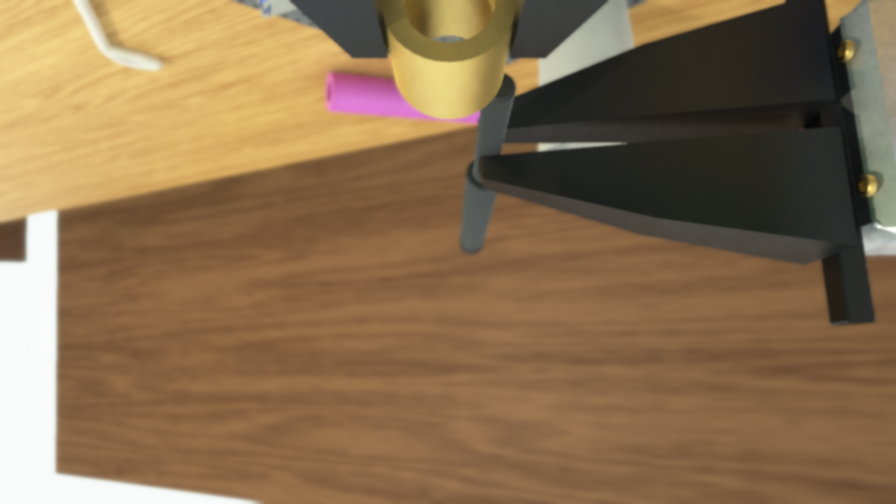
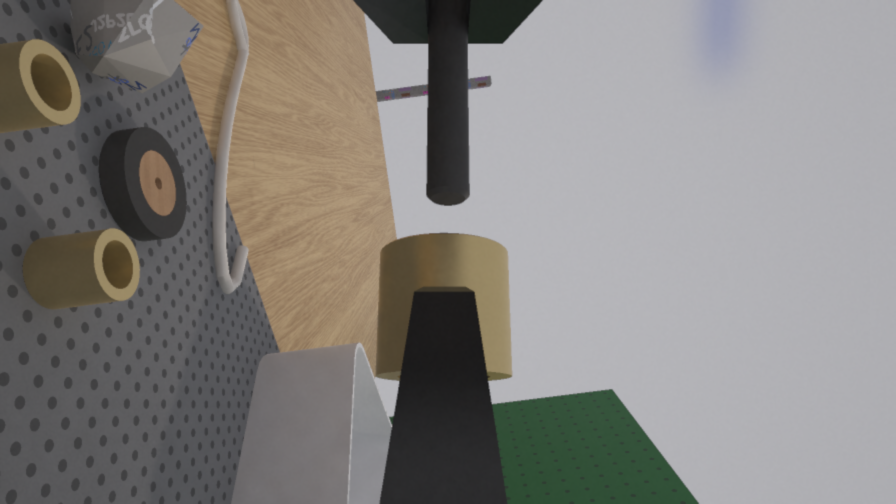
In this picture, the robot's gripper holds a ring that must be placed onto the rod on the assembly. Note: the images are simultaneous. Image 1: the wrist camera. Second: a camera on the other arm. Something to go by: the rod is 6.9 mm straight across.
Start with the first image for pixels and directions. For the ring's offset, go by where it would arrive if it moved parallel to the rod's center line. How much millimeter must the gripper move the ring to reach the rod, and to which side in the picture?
11 mm to the right

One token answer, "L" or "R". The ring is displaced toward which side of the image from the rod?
L
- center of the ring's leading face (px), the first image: (448, 68)
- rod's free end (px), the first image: (500, 85)
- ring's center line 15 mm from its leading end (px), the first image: (448, 23)
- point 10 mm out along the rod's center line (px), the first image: (504, 59)
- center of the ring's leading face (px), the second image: (444, 253)
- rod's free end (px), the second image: (447, 199)
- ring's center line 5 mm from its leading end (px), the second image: (444, 281)
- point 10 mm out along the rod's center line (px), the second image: (447, 259)
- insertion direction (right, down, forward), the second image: [0.00, -0.95, 0.31]
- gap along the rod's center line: 6 mm
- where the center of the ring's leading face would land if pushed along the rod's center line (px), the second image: (444, 223)
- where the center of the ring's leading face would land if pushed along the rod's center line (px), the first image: (448, 82)
